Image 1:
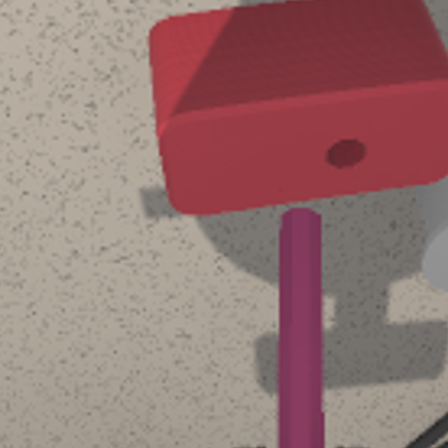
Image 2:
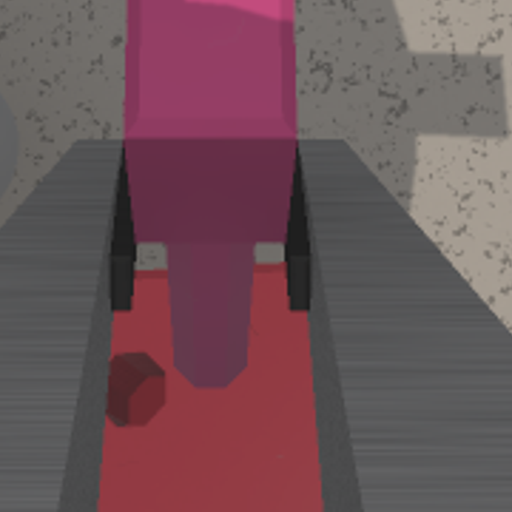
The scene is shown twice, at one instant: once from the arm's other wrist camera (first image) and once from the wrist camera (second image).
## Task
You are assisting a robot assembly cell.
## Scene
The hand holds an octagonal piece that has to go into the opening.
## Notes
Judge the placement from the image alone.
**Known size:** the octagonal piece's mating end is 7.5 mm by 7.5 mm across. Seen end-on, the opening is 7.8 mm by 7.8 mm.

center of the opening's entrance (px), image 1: (346, 154)
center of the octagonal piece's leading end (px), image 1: (300, 218)
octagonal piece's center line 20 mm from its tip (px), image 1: (300, 312)
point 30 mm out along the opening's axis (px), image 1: (381, 276)
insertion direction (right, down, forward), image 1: [-0.17, -0.80, 0.58]
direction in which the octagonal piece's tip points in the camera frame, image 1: [0.00, -0.86, 0.52]
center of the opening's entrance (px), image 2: (130, 388)
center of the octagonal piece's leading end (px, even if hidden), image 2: (210, 352)
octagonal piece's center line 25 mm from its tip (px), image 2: (210, 282)
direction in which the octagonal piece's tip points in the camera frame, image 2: [0.00, 0.51, 0.86]
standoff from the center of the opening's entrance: 13 mm
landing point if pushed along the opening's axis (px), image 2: (231, 372)
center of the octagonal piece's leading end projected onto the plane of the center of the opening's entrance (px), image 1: (288, 166)

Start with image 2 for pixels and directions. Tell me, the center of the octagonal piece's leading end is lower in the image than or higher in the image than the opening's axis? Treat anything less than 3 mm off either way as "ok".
ok

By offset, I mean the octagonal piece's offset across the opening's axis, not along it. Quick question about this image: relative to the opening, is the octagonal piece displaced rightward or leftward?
It's displaced rightward.

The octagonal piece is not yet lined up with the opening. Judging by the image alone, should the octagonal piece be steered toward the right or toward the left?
Toward the left

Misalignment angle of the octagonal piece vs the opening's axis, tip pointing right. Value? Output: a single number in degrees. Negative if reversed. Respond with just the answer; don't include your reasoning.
-10

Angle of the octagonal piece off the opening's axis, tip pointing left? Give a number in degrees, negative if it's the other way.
10

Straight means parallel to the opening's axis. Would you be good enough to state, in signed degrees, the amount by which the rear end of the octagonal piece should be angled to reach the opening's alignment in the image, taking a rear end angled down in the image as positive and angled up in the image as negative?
+5°
